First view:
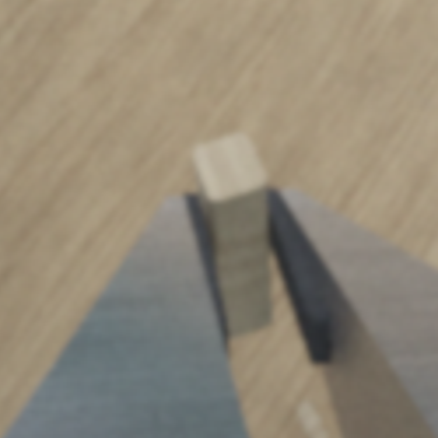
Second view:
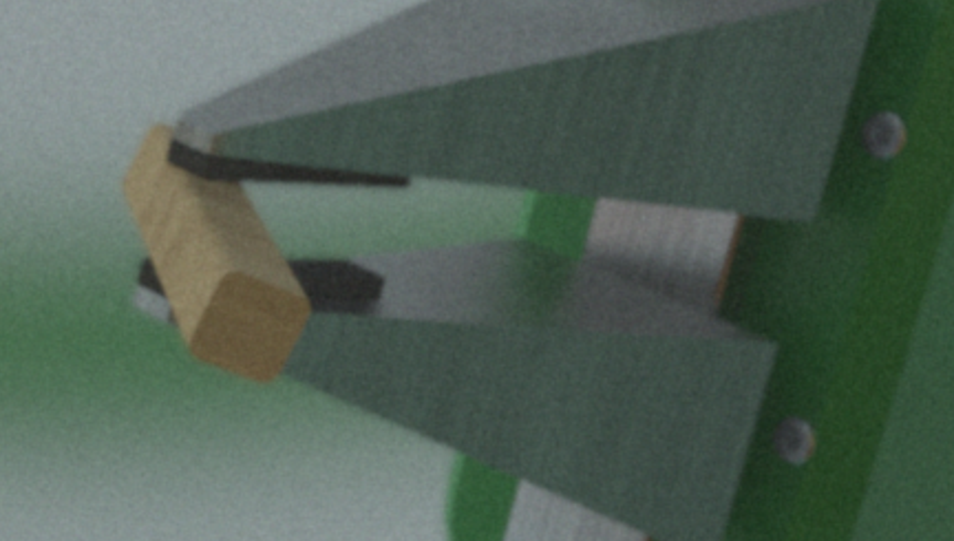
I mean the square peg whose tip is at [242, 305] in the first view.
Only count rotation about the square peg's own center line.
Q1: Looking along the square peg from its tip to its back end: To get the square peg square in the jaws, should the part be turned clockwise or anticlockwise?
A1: anticlockwise
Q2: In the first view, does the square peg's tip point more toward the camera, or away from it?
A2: away
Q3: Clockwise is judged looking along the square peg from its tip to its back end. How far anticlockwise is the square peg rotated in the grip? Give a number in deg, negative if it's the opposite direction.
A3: -11.1
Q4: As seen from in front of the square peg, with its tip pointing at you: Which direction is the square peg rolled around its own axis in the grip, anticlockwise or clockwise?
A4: clockwise
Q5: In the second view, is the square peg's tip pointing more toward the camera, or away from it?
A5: toward
